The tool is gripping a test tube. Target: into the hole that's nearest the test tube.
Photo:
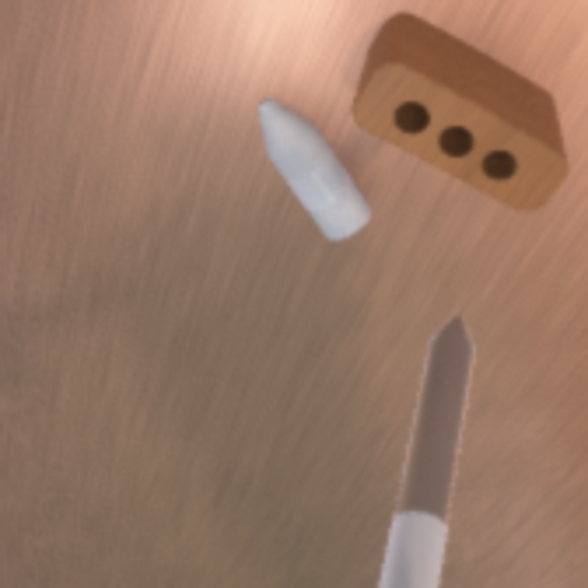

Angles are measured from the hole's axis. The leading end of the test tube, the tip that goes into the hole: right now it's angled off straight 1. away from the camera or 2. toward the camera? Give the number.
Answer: 2

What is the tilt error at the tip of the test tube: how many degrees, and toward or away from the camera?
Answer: 6° toward the camera

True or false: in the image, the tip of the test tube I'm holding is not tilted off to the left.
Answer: True

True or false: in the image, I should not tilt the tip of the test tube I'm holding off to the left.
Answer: False
